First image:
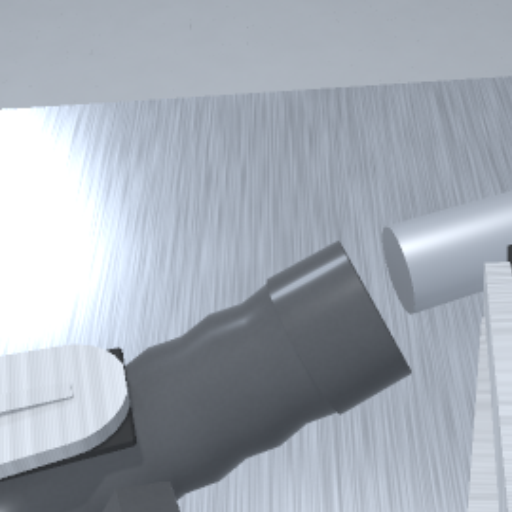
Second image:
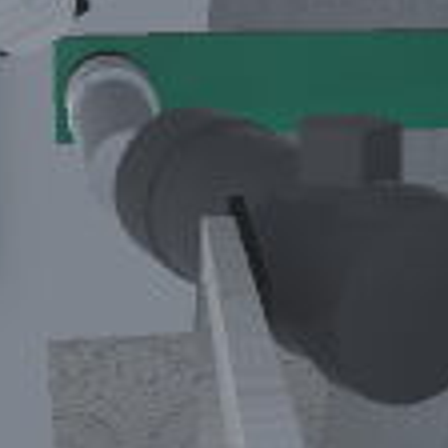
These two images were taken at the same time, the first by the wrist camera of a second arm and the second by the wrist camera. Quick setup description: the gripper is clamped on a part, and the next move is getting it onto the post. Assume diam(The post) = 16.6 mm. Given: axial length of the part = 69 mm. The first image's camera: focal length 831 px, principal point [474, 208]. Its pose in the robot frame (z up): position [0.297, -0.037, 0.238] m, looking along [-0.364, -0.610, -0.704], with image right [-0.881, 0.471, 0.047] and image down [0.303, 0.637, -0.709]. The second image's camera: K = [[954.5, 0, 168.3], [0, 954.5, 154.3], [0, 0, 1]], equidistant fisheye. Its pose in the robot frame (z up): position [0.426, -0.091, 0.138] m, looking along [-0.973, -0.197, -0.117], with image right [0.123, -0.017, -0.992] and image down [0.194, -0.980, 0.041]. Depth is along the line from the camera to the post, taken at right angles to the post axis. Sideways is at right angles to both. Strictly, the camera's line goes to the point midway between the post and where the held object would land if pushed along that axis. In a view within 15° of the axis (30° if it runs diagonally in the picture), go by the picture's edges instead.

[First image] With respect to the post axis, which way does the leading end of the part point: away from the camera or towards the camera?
towards
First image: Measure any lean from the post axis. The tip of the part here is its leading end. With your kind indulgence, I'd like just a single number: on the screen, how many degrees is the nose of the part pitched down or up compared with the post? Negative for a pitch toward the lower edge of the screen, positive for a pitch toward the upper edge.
+12°
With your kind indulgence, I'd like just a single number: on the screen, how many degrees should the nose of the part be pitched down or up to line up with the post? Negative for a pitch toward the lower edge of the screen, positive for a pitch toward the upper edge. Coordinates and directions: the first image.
-12°
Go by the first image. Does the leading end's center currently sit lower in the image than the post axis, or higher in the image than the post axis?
lower
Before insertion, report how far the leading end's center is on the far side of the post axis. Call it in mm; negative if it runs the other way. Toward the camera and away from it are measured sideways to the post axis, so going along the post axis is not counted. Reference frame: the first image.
+8
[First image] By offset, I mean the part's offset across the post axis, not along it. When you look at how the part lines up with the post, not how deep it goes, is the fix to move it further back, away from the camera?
No
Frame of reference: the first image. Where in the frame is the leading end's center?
[375, 306]
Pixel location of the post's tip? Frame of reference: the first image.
[398, 270]
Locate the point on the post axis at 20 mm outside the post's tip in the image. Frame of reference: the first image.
[289, 303]
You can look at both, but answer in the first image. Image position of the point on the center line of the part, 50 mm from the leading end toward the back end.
[128, 445]
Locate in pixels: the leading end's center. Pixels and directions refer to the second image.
[188, 184]
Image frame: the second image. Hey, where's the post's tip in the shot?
[133, 174]
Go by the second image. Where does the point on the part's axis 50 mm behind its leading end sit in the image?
[340, 263]
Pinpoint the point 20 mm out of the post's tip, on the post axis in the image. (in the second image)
[144, 209]
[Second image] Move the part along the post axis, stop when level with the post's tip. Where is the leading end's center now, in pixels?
[185, 177]
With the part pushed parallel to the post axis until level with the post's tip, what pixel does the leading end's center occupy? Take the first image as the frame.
[397, 299]
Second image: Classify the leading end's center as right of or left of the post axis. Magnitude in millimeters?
right, 9 mm
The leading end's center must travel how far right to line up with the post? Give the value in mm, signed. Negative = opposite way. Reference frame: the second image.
-9
